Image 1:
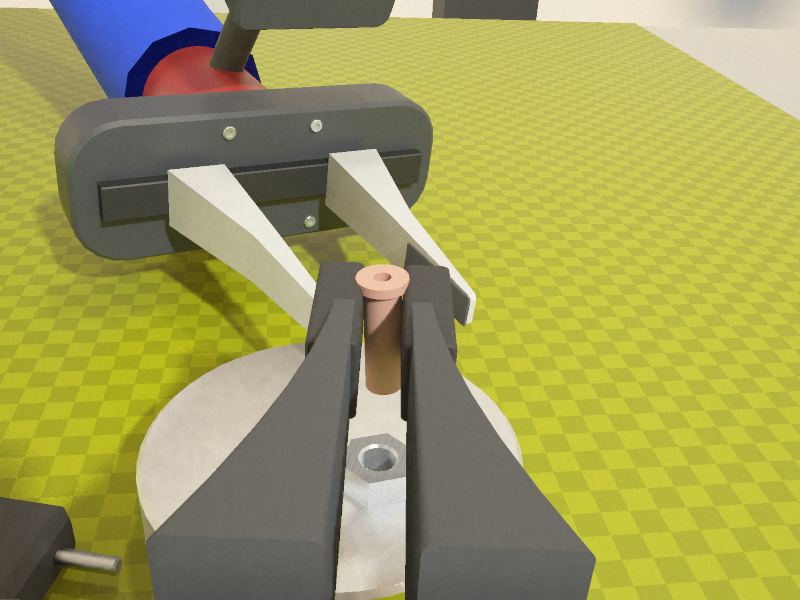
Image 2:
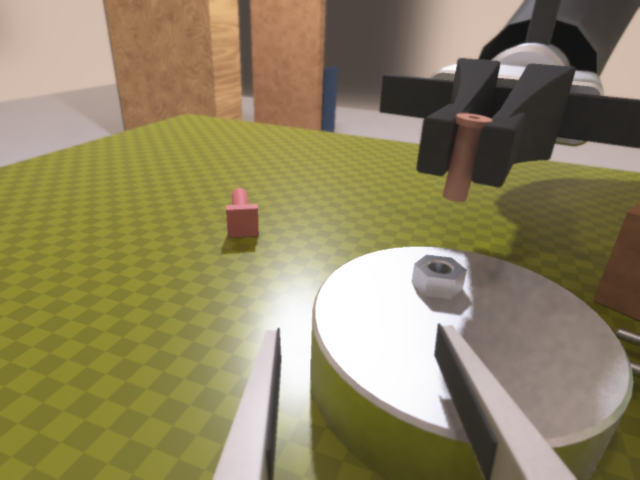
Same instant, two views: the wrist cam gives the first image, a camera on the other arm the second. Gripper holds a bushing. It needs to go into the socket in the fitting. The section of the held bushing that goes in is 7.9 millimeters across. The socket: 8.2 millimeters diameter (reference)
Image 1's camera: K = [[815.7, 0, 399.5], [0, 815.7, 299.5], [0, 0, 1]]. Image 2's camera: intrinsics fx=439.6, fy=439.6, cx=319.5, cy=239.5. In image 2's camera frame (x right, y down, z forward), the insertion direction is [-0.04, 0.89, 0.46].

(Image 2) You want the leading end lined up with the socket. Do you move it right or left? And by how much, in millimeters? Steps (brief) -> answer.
Leading end at (454, 197), socket at (440, 266)
Gap along the axis ≈ 24.5 mm
Pushed straight in, it lands at (442, 261)
Its miss has a component of 1.0 px right
Scale that way ≈ 2.93 px/mm
Offset = 1.0 / 2.93 = 0.3 mm
=> 0.3 mm left
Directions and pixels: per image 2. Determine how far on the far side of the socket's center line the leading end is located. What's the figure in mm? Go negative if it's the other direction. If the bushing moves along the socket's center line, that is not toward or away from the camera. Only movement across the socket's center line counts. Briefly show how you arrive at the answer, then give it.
Image 2: leading end at (454, 197), socket at (440, 266)
Image 1: leading end at (383, 383), socket at (378, 457)
Let g be the gap along the axis, d the offset away from image 2's camera, and s the offset to the right in image 2
s ≈ 0.3 mm
In image 2 it looks 23.6 mm out along the axis: 0.88 g + 0.48 d = 23.6
In image 1 it looks 15.5 mm out along the axis: 0.75 g - 0.65 d - 0.11 s = 15.5
Solving: g = 24.5 mm, d = 4.3 mm
=> 4.3
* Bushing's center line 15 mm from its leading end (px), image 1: (383, 324)
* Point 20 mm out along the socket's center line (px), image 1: (381, 388)
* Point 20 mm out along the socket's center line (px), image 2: (450, 214)
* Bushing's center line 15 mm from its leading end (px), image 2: (465, 153)
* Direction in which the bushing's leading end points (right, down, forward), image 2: [-0.09, 0.88, 0.47]
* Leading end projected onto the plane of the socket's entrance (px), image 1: (379, 470)
